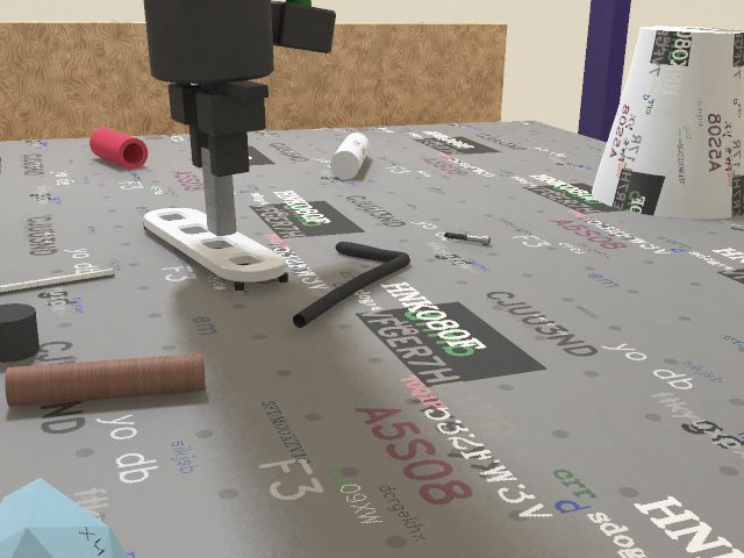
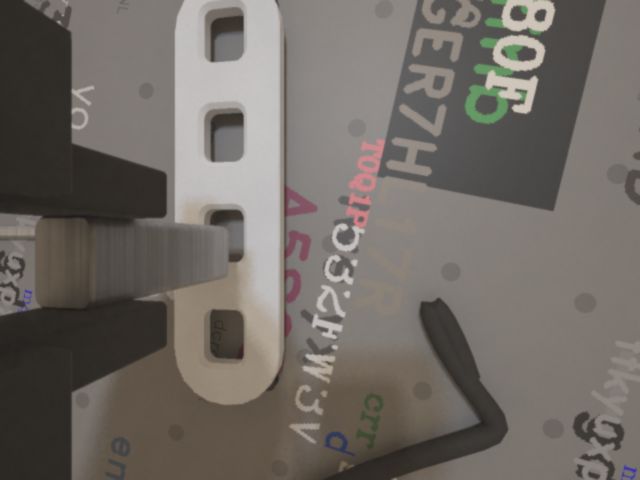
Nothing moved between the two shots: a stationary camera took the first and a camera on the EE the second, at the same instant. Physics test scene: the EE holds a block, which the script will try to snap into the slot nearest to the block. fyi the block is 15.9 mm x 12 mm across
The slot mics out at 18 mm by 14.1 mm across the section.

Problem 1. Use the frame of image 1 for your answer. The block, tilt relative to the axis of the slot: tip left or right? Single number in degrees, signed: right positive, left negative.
2

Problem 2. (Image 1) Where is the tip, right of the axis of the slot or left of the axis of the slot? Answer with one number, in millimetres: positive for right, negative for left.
2

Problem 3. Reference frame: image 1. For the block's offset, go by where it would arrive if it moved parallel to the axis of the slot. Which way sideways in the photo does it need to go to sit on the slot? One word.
left

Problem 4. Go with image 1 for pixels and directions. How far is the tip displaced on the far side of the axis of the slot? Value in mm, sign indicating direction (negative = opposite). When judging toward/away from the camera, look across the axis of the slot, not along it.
-5

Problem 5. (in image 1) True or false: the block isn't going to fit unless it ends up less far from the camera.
False
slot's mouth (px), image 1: (218, 242)
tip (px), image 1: (222, 232)
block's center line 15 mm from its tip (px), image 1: (220, 206)
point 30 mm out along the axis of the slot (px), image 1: (216, 190)
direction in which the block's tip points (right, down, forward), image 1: [0.02, 0.94, 0.35]
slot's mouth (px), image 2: (221, 235)
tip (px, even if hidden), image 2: (211, 252)
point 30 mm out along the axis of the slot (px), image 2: (166, 234)
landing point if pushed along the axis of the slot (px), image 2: (222, 251)
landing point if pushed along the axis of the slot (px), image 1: (222, 245)
